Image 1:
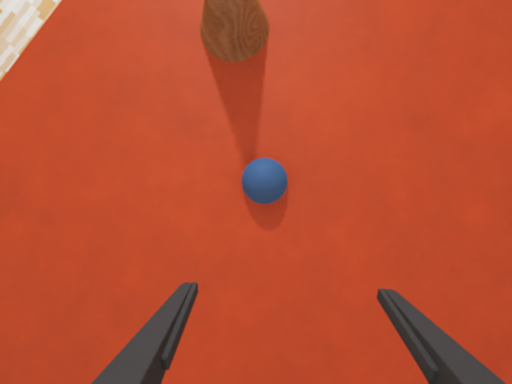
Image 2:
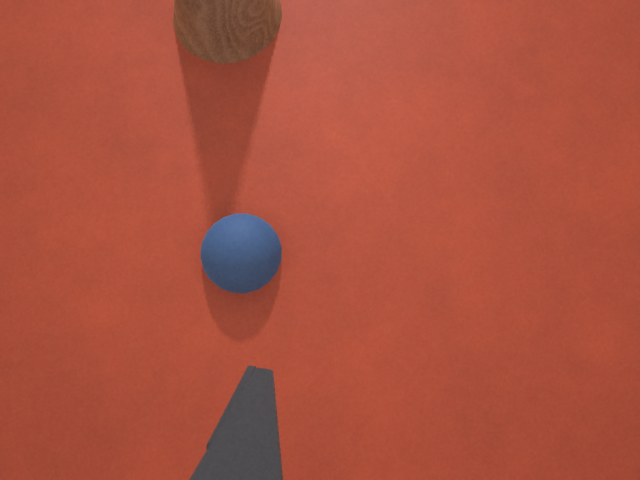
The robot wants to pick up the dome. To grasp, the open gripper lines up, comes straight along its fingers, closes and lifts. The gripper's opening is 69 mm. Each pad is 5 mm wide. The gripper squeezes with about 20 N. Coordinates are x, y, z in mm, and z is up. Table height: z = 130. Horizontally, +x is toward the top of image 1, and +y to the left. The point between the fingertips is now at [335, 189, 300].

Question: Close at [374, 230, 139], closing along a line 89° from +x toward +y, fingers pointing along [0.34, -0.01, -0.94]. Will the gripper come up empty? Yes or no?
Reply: Yes
